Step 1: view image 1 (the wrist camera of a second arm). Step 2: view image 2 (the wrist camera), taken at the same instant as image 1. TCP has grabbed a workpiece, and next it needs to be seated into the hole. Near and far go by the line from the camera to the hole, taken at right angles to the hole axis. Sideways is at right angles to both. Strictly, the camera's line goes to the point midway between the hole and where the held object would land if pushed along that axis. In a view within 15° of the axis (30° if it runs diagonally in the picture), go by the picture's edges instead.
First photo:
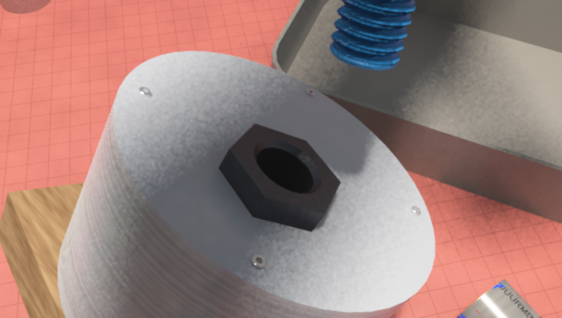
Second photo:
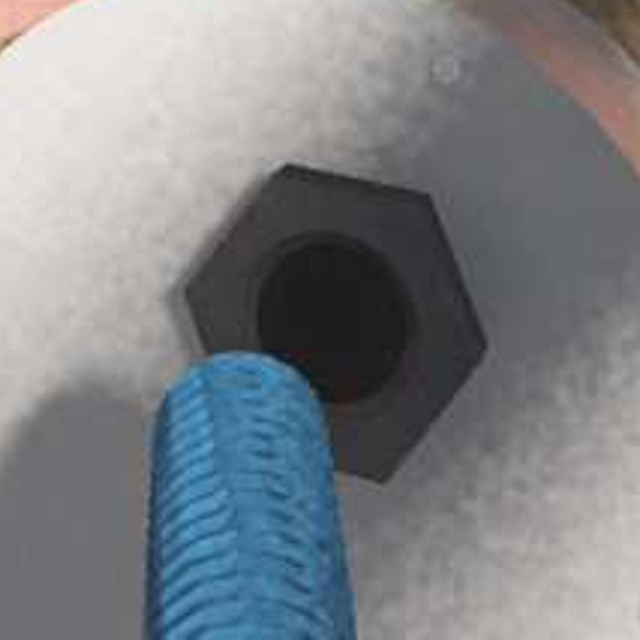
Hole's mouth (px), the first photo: (288,165)
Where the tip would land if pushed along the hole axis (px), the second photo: (321,331)
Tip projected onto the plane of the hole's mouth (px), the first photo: (290,164)
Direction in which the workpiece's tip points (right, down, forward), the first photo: [-0.17, 0.82, 0.55]
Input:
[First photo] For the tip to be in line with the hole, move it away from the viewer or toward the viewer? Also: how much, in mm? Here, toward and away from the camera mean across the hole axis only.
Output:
Toward, 1.0 mm
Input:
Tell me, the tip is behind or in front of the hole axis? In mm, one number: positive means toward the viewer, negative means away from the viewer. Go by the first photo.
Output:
-1.0
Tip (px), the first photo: (362,56)
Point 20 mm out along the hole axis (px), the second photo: (293,370)
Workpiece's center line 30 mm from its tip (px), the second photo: (246,594)
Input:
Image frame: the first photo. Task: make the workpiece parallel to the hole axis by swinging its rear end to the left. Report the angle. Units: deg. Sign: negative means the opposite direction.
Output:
-18.0
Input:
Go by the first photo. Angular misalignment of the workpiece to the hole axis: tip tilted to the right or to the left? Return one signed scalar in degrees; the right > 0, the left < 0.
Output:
18.0
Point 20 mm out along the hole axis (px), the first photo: (319,118)
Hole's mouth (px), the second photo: (327,327)
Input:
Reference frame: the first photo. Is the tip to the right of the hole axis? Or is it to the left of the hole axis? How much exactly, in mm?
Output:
Right, 0.2 mm
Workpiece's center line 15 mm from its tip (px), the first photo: (377,2)
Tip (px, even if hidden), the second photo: (239,435)
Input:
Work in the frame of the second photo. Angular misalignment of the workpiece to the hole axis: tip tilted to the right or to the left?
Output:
Left
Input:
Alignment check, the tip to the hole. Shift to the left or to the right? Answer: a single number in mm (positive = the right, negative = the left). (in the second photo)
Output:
0.8
